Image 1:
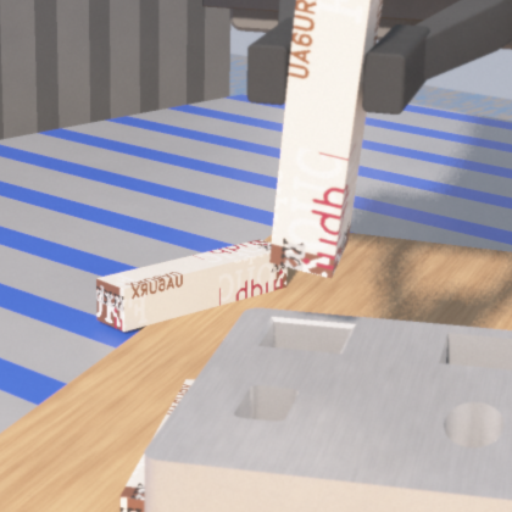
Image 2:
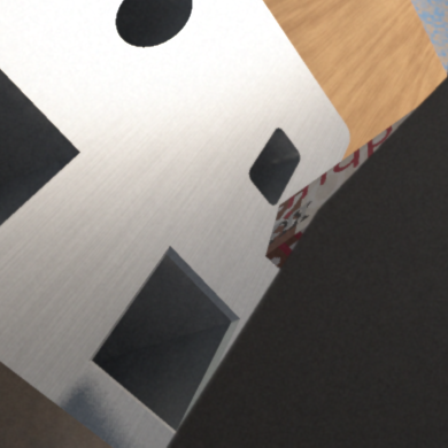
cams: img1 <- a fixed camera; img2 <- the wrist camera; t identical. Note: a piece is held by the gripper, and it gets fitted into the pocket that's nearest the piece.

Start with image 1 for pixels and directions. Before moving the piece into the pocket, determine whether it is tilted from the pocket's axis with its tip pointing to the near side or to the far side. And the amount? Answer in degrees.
Far side, 20°

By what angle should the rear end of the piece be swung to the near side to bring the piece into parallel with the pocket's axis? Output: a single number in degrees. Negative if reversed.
-20

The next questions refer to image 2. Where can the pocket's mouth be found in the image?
x=175, y=337

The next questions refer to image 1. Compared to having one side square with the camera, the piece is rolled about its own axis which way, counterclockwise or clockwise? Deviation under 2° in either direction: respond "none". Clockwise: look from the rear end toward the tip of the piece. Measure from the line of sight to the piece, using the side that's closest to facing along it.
Clockwise

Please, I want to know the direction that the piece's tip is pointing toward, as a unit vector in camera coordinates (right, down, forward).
[-0.08, 0.79, 0.61]

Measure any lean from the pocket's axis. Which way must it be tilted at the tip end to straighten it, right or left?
right

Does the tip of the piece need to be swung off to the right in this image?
Yes.

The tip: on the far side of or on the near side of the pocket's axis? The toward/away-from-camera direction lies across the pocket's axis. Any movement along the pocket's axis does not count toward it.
Near side

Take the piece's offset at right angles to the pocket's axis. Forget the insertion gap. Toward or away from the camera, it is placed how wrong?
Too much toward the camera

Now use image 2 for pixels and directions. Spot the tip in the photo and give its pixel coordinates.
x=300, y=257

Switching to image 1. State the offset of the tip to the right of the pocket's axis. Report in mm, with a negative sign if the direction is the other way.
0.3

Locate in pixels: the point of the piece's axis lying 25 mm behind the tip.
x=319, y=173

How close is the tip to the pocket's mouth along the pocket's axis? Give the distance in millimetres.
25.8 mm

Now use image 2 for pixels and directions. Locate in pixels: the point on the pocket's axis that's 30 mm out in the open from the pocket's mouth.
x=308, y=297

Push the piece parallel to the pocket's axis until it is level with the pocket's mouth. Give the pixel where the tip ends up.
x=193, y=291

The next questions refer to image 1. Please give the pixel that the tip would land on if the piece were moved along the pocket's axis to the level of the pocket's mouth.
x=306, y=346

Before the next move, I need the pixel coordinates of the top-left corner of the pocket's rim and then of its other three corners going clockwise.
x=274, y=318, x=352, y=325, x=338, y=352, x=257, y=344

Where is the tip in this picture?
x=309, y=252

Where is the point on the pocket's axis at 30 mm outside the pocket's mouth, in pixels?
x=308, y=228

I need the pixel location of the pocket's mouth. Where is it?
x=305, y=334

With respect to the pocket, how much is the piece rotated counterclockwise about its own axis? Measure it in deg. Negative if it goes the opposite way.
-4

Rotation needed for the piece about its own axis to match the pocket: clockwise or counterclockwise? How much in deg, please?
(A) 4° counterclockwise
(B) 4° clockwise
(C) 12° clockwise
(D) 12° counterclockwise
A

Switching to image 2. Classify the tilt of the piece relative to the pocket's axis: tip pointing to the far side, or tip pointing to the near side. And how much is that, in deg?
Near side, 10°

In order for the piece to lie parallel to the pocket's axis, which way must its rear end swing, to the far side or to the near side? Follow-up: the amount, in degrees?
Near side, 10°
